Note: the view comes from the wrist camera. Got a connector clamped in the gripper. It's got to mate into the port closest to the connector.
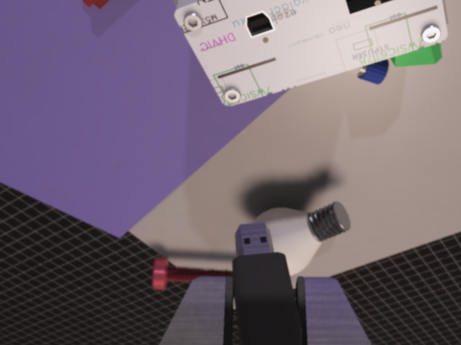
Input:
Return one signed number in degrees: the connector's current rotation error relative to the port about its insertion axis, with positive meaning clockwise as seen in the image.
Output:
22
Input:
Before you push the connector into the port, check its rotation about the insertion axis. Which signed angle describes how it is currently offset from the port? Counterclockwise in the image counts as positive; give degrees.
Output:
-22°
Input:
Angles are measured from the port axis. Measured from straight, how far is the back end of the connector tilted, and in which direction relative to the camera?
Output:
8°, toward the camera
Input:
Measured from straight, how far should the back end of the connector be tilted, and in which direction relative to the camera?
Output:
8°, away from the camera
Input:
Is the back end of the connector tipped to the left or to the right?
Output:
right
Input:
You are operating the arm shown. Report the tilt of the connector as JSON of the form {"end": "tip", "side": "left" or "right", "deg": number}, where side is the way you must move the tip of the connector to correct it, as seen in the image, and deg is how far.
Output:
{"end": "tip", "side": "right", "deg": 8}
